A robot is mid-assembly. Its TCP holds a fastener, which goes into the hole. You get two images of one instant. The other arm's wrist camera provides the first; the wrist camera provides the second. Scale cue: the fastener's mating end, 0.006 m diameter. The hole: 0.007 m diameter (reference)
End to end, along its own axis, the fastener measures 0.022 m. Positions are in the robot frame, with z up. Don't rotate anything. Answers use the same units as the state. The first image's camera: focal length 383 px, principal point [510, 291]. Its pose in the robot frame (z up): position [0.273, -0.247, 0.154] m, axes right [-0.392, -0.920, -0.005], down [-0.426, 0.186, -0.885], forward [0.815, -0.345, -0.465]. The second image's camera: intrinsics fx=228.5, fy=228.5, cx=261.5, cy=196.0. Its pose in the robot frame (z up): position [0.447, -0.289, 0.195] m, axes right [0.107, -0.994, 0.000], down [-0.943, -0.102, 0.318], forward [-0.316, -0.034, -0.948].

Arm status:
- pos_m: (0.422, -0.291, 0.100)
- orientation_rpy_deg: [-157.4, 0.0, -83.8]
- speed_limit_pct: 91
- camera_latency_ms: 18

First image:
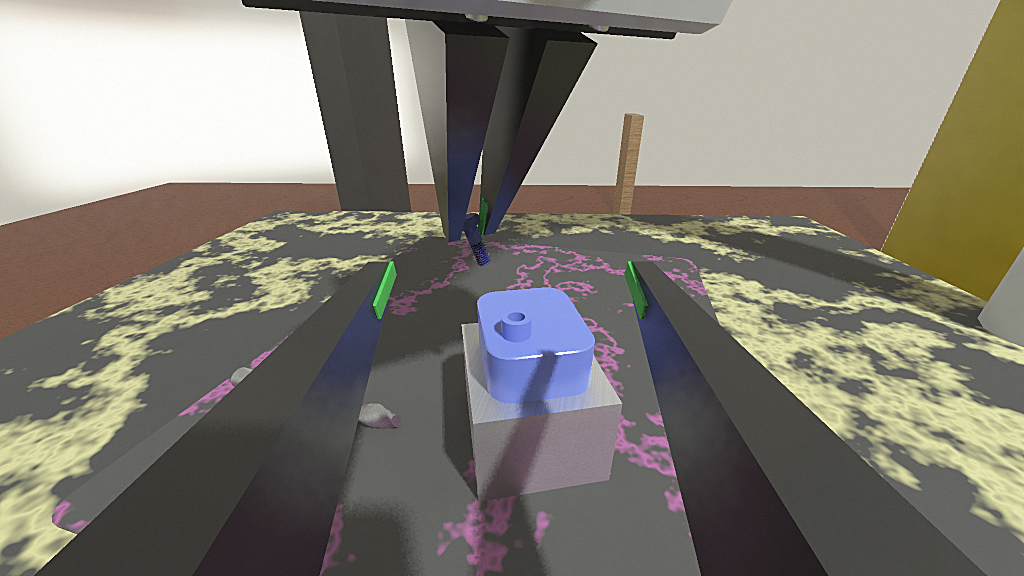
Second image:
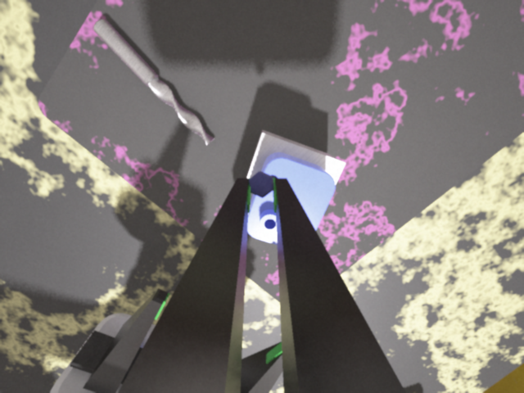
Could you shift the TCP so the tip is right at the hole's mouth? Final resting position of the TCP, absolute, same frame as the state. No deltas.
(0.393, -0.293, 0.088)
